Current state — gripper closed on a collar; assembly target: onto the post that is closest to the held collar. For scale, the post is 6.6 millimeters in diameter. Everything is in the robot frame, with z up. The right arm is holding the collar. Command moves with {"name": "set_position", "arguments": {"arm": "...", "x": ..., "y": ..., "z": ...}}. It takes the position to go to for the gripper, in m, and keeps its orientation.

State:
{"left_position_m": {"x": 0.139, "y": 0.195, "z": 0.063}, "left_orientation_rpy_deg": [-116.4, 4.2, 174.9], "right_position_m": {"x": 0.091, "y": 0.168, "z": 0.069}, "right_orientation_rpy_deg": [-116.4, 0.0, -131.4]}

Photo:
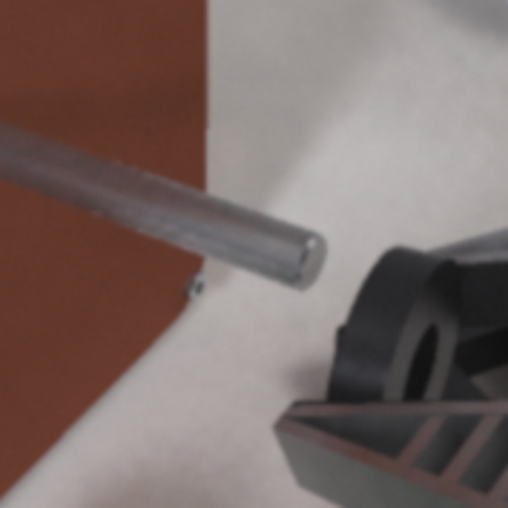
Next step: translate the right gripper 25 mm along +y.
{"name": "set_position", "arguments": {"arm": "right", "x": 0.091, "y": 0.193, "z": 0.069}}
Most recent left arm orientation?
[-116.4, 4.2, 174.9]
